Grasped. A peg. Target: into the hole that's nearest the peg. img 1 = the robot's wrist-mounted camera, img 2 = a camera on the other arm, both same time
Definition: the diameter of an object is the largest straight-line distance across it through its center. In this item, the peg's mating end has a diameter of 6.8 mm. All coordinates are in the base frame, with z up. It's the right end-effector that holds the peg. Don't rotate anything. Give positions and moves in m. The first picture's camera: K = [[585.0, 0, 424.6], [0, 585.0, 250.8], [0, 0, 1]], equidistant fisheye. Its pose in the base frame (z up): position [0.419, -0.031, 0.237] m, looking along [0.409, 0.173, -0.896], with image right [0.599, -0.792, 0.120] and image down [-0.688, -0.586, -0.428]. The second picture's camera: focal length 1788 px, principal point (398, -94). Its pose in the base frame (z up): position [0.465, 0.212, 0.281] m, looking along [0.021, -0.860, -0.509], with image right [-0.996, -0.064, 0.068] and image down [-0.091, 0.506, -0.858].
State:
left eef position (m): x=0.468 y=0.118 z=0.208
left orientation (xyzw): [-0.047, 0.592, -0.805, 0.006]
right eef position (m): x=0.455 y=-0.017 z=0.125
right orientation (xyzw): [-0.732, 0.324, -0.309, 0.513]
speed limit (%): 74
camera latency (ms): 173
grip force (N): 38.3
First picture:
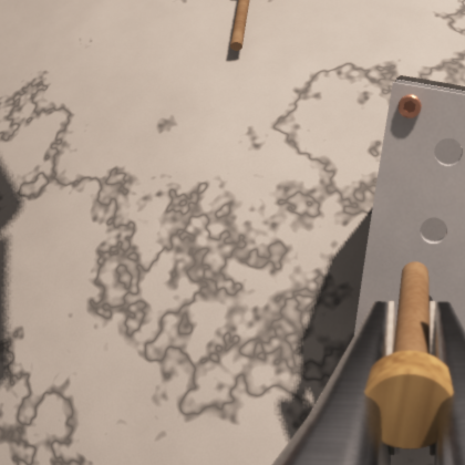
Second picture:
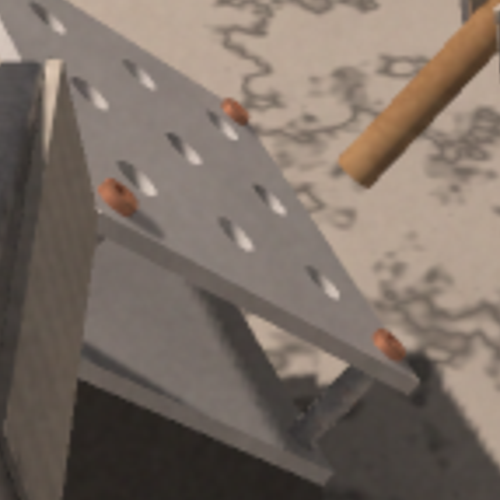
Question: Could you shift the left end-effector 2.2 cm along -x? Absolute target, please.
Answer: x=0.446 y=0.118 z=0.208
